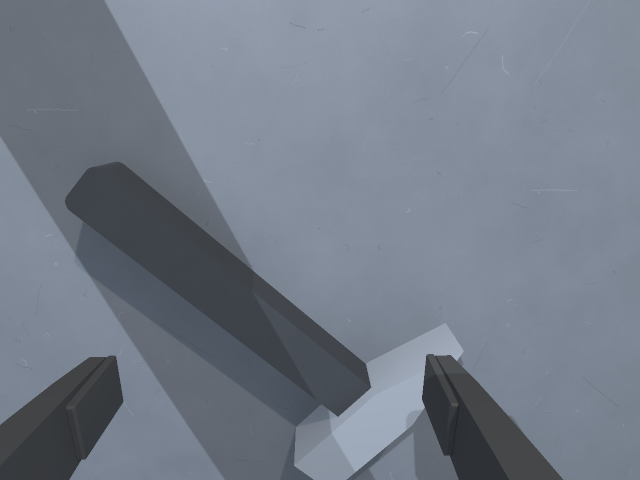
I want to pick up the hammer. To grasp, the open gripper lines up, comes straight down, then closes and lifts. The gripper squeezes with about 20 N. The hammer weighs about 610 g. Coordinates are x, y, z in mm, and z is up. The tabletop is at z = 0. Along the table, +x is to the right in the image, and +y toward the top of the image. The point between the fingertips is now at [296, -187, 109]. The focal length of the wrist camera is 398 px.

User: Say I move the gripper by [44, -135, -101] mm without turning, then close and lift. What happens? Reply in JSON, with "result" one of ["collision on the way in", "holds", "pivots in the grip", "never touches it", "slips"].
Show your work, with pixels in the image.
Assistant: Open fingertips: [301, 461] and [433, 459]
Their height above the table: 8 mm
Way in: clear.
The fingers overlap it by 21 mm from their tips.
They meet a corner or a slope.
That's too steep for friction to hold.
Answer: {"result": "slips"}

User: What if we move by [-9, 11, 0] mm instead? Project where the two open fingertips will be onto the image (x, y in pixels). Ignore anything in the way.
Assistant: [78, 343] and [391, 342]

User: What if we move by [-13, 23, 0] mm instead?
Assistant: [55, 302] and [380, 301]

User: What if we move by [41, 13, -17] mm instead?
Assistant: [276, 304] and [544, 304]

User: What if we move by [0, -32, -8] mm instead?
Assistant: [147, 450] and [408, 447]

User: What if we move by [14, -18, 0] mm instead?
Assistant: [179, 430] and [466, 427]

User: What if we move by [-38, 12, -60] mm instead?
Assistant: [89, 259] and [293, 260]

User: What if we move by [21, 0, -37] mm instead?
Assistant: [227, 313] and [455, 312]

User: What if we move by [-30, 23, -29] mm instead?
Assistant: [56, 261] and [312, 261]
